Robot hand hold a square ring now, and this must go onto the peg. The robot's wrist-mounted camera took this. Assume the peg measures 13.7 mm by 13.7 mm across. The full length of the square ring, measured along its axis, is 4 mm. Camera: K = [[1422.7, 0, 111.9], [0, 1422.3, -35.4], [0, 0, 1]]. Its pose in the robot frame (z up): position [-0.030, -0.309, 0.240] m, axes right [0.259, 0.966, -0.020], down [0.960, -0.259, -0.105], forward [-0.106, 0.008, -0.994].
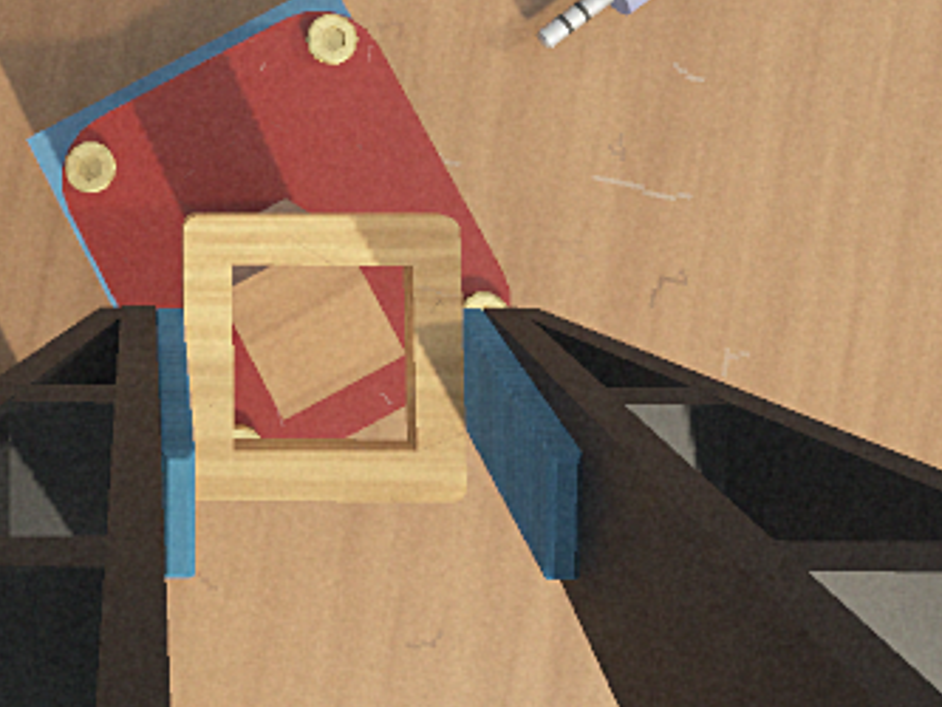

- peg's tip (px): [311, 324]
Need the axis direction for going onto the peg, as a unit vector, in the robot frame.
[0.00, 0.00, -1.00]
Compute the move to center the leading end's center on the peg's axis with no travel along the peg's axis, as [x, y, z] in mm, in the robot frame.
[2.5, 2.1, 0.0]
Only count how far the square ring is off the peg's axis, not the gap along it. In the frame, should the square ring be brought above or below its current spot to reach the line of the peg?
Below
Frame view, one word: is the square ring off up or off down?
up
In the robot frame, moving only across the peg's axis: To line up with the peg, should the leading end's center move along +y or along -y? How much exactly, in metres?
0.0021 m +y
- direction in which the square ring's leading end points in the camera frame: [0.02, 0.10, 0.99]
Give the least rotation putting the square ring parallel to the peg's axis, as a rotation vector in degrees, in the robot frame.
[0, 0, 0]
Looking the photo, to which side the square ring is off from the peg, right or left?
Left
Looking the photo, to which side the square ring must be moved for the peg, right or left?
Right
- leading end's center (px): [317, 348]
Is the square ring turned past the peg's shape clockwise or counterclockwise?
clockwise
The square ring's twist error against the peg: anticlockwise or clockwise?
The twist error is clockwise.
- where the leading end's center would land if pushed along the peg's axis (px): [284, 305]
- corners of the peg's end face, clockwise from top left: [218, 294], [339, 229], [406, 354], [284, 420]
